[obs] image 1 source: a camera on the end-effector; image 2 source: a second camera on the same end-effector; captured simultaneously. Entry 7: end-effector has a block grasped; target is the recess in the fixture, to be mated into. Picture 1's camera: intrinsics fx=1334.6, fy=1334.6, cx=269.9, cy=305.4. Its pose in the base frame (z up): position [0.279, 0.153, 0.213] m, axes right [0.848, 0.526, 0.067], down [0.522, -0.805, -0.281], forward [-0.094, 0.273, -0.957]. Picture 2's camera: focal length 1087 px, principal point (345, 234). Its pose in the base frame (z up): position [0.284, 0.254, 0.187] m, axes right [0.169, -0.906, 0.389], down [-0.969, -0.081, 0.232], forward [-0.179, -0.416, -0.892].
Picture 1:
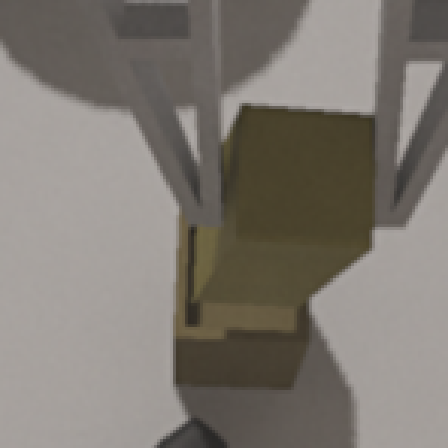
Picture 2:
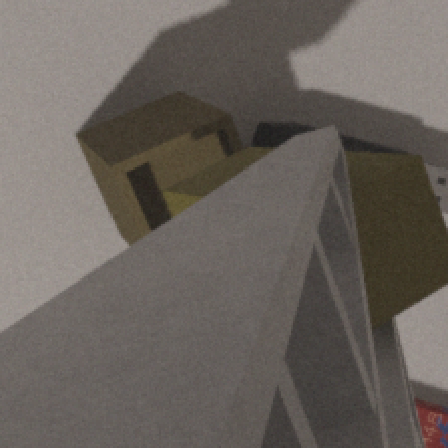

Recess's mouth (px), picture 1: (243, 274)
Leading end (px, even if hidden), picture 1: (247, 253)
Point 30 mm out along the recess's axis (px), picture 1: (254, 200)
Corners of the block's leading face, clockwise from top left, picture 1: (202, 203), (295, 210), (292, 303), (197, 297)
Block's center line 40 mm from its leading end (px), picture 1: (298, 188)
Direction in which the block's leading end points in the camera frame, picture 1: [-0.15, 0.13, 0.98]
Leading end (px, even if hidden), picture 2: (223, 213)
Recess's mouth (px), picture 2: (195, 198)
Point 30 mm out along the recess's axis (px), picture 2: (258, 247)
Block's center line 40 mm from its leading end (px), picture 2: (364, 240)
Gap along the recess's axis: 12.0 mm
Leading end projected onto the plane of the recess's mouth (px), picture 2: (200, 196)
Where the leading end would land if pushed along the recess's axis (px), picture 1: (242, 279)
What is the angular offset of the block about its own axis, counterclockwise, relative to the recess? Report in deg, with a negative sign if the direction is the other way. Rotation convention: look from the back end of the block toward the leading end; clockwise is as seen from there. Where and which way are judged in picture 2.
0.0
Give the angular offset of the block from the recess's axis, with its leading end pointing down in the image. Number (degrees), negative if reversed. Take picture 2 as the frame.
7.7
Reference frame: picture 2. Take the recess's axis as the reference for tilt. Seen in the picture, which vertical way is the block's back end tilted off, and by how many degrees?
Up, 7.7°
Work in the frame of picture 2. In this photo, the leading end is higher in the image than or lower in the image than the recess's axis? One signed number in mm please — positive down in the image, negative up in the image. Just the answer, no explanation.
-0.3
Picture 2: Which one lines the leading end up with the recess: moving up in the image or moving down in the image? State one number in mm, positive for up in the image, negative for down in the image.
-0.3
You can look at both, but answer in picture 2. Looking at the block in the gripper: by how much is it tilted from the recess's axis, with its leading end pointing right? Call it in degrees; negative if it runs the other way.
-6.2
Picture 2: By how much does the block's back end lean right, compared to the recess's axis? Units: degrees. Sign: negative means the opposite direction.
6.2
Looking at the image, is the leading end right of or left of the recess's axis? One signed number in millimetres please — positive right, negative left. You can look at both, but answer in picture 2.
0.7
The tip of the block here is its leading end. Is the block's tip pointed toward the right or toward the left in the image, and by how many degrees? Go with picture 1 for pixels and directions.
Toward the left, 6.1°
